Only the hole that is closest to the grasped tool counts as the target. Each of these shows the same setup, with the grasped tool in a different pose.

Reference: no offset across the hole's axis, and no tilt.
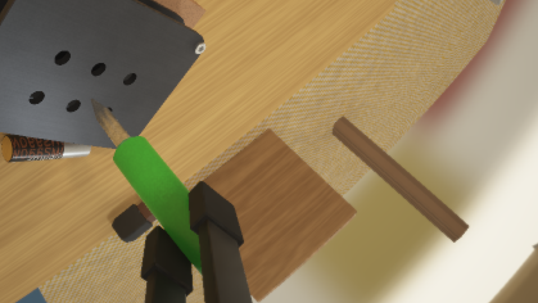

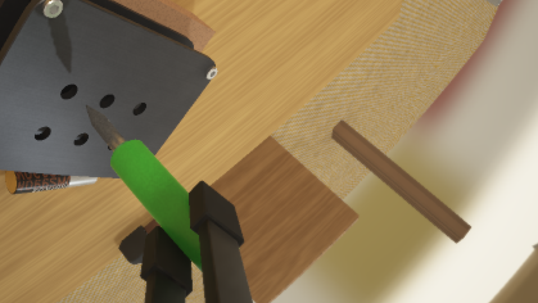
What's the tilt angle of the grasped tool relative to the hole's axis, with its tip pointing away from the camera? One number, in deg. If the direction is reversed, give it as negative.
0.6
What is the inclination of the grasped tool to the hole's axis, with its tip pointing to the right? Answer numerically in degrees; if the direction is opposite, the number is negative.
-1.5
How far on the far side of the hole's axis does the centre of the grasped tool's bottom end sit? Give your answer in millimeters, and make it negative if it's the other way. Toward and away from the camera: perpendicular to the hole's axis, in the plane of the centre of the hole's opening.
1.6
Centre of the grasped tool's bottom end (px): (86, 105)
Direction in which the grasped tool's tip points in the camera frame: [-0.65, -0.52, 0.55]

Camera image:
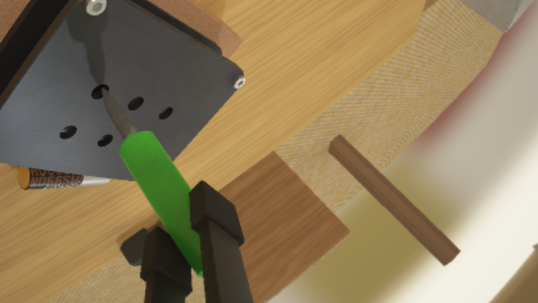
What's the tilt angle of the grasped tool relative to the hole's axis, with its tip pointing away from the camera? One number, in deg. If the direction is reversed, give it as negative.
-1.4
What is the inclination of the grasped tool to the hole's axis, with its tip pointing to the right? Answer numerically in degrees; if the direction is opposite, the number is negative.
2.7
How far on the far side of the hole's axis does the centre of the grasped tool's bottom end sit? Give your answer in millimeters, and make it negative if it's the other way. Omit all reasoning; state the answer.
-1.0
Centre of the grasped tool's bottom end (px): (102, 88)
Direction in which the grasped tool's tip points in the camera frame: [-0.55, -0.62, 0.55]

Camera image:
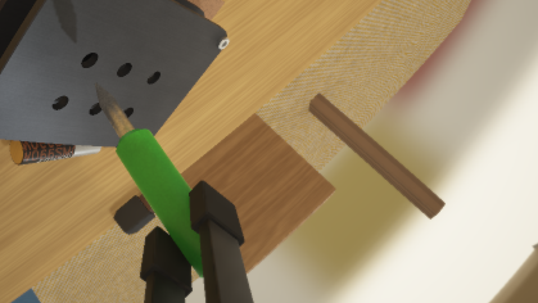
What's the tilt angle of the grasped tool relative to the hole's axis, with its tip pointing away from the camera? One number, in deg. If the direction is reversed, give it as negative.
-1.8
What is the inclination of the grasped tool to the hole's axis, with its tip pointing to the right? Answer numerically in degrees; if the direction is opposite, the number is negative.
5.8
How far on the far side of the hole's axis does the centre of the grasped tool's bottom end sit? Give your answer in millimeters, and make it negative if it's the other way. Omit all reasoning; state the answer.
-1.2
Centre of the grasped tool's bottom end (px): (95, 83)
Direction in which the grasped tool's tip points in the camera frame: [-0.57, -0.66, 0.48]

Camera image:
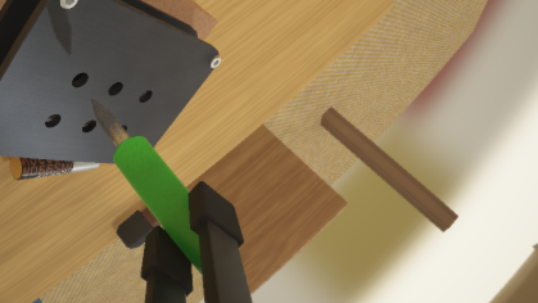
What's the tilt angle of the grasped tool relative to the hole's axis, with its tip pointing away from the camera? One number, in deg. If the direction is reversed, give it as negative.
1.9
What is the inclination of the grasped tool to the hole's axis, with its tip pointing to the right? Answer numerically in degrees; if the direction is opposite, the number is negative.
1.2
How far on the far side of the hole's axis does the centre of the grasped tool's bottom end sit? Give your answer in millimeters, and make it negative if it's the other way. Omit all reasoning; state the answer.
-1.8
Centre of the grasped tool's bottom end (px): (91, 99)
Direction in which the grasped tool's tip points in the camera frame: [-0.62, -0.56, 0.55]

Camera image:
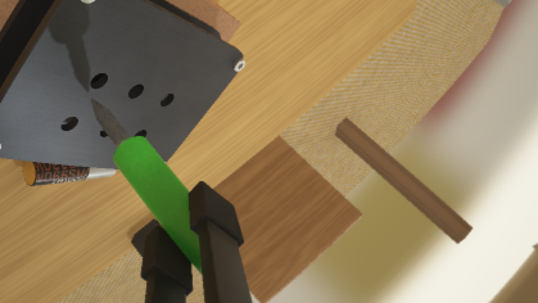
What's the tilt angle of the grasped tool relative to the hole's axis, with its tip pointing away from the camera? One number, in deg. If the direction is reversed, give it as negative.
0.0
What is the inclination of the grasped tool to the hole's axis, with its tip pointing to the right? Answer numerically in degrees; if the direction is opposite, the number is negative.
0.0
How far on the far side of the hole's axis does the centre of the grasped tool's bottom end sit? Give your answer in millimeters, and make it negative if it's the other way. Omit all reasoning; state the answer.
3.0
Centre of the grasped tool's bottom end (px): (91, 99)
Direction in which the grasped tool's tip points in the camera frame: [-0.62, -0.56, 0.55]

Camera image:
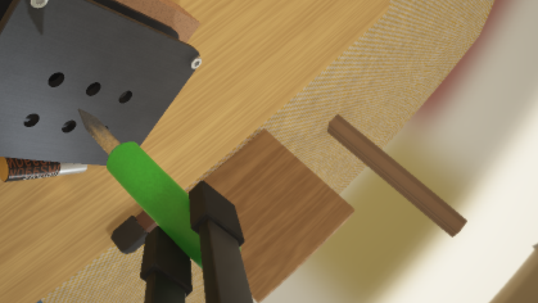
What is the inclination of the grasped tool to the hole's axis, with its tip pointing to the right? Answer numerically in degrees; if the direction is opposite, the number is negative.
-4.0
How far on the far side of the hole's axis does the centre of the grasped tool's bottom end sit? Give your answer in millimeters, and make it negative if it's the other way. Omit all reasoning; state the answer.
-1.1
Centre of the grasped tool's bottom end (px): (78, 109)
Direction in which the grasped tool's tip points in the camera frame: [-0.69, -0.51, 0.52]

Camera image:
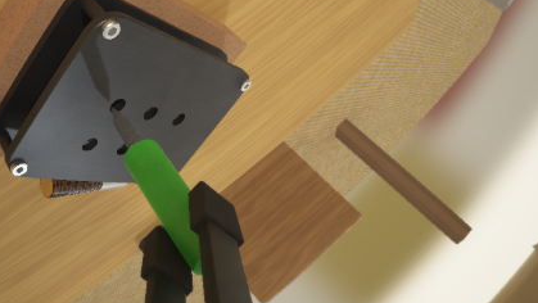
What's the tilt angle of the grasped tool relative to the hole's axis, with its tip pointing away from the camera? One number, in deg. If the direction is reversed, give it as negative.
11.0
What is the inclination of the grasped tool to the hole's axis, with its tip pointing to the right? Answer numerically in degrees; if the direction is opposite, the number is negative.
3.8
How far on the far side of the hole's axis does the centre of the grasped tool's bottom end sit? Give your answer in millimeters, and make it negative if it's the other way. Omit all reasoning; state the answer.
-3.4
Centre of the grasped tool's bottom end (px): (112, 108)
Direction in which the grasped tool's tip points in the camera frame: [-0.52, -0.48, 0.71]
